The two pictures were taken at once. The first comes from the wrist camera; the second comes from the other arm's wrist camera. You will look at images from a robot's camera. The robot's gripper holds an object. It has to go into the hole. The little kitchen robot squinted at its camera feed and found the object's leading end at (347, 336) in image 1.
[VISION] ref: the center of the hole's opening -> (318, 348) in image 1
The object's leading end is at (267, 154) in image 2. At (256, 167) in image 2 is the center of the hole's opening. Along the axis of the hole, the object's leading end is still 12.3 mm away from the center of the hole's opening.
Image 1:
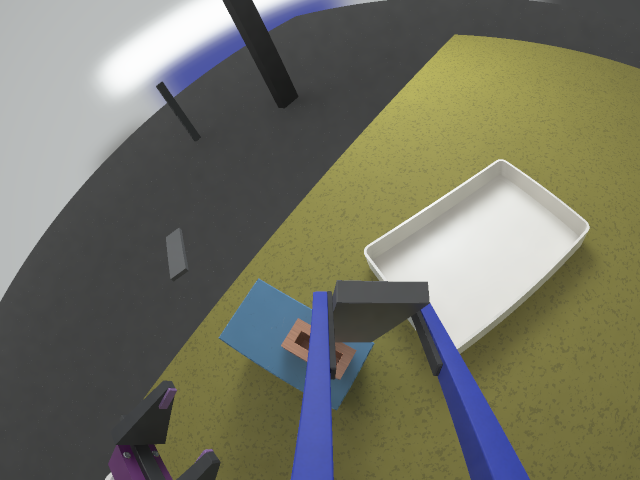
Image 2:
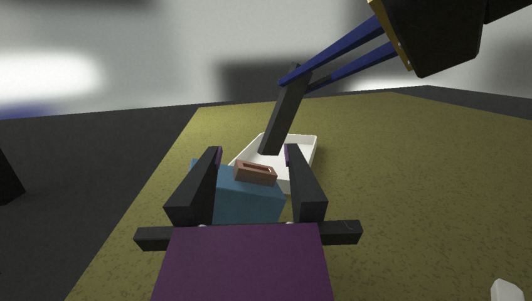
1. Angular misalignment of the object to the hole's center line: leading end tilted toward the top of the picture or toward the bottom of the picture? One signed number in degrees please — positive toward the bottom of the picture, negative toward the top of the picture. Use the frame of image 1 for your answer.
-0.9

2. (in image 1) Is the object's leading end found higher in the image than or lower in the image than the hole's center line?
higher

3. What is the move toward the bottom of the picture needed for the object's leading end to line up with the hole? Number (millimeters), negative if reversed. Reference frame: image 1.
6

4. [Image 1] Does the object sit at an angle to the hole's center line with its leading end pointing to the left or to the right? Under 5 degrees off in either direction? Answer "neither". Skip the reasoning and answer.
neither

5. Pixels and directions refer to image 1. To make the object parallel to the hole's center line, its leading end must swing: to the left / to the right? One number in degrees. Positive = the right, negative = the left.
1.9

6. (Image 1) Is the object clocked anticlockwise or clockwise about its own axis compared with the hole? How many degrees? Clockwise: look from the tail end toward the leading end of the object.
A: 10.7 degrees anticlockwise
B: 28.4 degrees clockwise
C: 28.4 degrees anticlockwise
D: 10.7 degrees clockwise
C

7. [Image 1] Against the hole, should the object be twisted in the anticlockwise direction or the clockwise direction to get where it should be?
clockwise

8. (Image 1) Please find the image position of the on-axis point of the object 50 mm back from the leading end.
(360, 321)

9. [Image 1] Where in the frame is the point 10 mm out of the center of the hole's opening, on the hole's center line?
(318, 346)

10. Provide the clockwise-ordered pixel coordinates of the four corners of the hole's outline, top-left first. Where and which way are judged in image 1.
(301, 331), (343, 354), (336, 366), (294, 342)

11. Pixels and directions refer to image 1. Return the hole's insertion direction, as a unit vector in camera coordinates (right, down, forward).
[0.00, 0.45, 0.89]

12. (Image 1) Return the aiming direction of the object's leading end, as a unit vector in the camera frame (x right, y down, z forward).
[-0.03, 0.43, 0.90]

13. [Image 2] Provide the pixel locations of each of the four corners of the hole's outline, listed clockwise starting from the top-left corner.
(242, 162), (268, 168), (270, 171), (243, 166)

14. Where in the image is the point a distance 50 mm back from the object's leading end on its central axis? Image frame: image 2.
(285, 111)

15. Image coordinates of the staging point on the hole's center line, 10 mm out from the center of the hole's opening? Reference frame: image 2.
(259, 158)

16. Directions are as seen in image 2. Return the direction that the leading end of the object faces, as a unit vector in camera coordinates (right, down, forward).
[-0.36, 0.89, 0.27]

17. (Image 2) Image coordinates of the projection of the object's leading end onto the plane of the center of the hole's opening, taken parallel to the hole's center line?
(264, 164)

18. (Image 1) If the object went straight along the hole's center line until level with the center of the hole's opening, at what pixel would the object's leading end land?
(345, 339)
